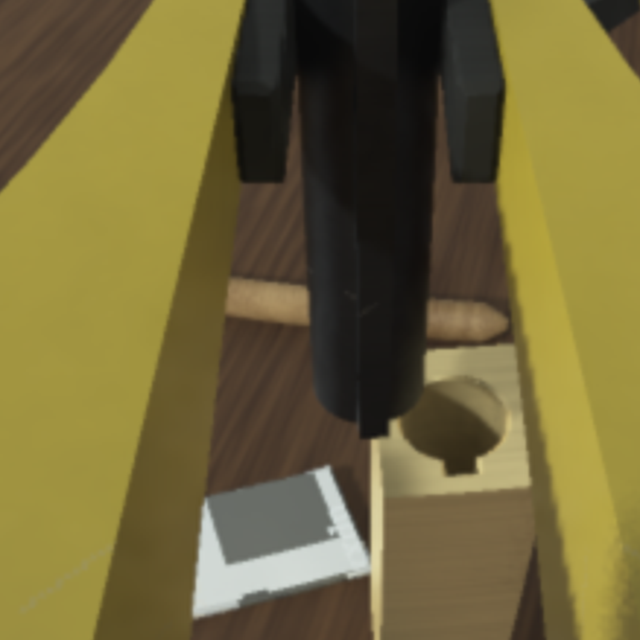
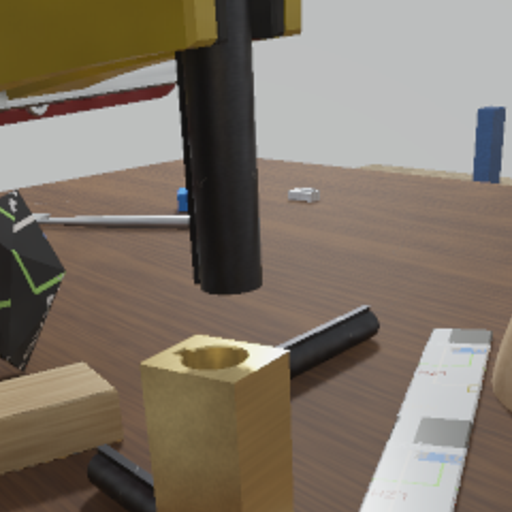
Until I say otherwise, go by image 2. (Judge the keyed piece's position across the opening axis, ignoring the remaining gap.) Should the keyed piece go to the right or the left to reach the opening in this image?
The left
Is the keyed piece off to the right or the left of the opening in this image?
The right
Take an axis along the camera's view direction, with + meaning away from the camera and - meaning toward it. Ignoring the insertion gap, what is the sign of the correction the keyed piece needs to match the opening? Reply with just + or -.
-
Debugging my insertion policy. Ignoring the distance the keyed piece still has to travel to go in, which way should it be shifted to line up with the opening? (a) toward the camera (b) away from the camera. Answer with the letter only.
a
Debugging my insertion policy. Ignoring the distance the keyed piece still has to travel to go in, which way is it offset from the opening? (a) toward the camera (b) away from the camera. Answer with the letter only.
b
